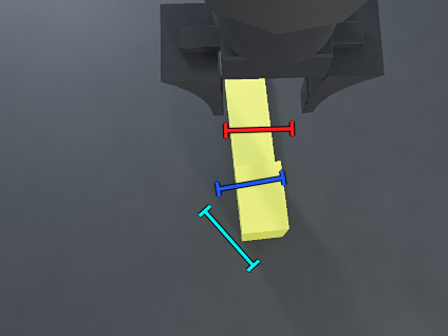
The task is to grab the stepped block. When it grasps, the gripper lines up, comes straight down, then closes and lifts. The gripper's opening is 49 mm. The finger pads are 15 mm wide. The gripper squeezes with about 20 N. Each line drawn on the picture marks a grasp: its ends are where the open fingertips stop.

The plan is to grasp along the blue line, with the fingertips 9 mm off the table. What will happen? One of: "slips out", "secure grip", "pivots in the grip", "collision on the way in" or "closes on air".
secure grip
